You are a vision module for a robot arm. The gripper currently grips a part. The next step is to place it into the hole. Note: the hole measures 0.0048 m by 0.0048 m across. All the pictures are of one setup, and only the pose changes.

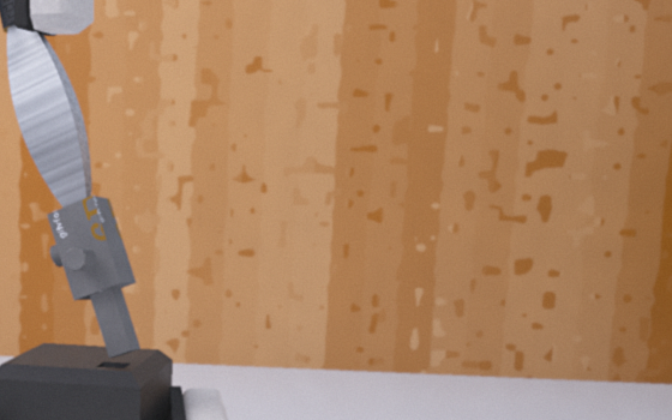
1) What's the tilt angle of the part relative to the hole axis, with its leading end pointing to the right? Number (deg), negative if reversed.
18
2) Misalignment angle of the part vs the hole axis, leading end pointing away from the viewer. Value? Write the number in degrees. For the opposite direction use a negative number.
-14
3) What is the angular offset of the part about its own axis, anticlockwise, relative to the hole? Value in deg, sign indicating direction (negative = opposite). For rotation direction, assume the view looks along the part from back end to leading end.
-8
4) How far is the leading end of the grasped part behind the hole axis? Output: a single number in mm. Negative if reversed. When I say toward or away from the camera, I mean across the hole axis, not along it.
1
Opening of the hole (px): (113, 365)
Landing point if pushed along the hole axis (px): (125, 364)

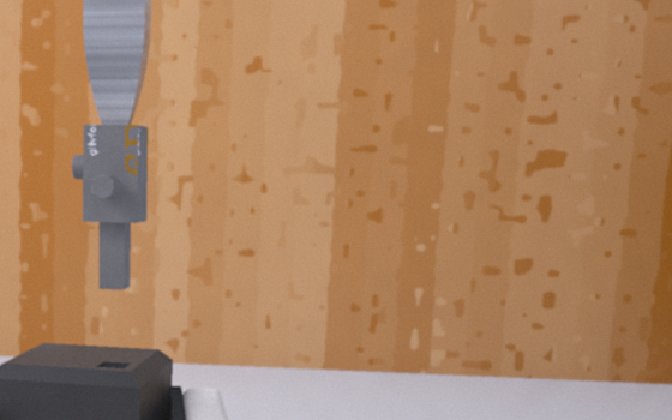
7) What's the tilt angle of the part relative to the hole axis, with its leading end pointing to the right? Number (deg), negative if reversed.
0
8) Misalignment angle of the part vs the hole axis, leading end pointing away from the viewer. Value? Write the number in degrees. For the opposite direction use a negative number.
0
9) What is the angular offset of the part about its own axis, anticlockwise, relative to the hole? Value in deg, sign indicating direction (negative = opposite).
0
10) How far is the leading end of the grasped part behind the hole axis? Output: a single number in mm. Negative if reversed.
0
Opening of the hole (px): (113, 365)
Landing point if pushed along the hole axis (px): (113, 365)

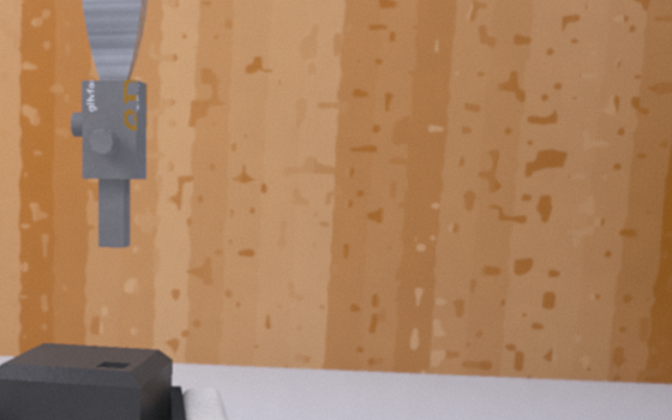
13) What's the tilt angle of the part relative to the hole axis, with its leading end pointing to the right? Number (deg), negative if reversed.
0
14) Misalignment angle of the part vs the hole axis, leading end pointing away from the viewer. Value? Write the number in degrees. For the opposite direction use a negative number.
0
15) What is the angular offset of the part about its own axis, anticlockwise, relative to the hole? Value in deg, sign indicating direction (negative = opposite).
0
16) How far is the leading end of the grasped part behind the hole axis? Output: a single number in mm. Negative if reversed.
0
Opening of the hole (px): (113, 365)
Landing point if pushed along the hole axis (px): (113, 364)
